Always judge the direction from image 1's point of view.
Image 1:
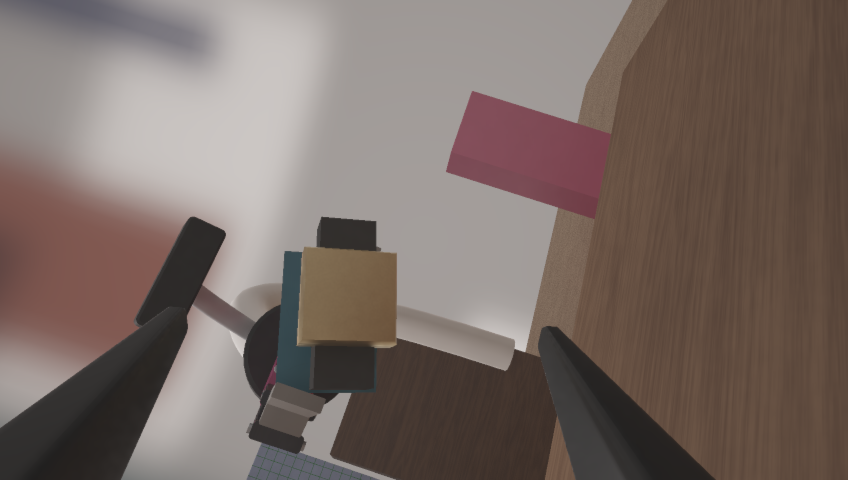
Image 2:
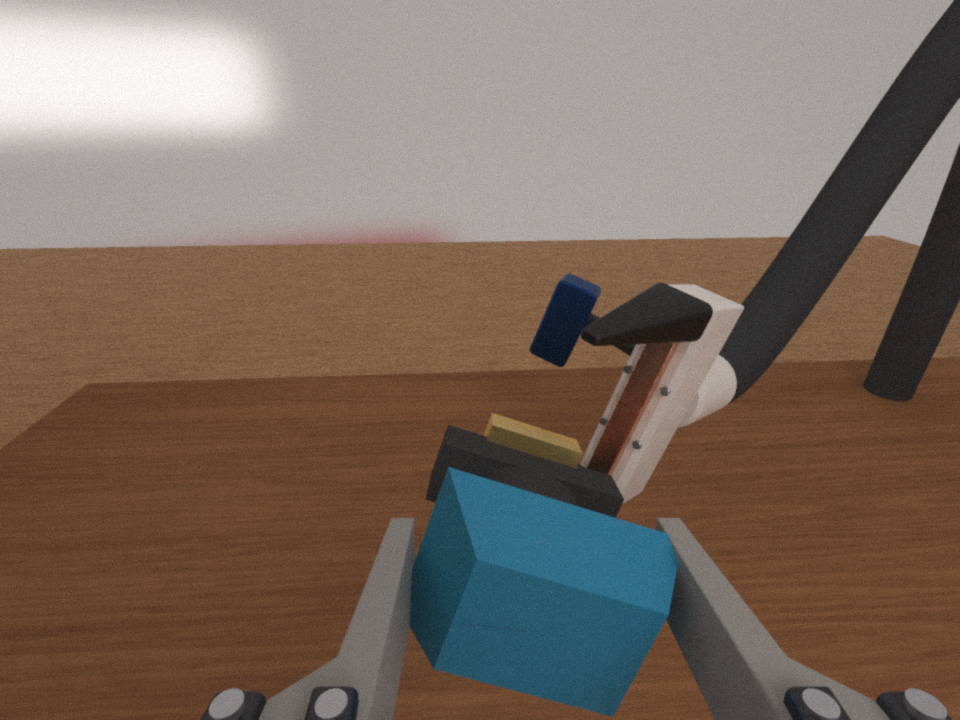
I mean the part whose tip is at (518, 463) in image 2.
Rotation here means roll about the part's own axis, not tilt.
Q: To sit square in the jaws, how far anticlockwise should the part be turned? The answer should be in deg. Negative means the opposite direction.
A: -19

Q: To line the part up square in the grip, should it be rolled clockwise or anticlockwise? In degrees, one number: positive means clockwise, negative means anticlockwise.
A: +19

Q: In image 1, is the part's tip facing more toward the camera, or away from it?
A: Toward
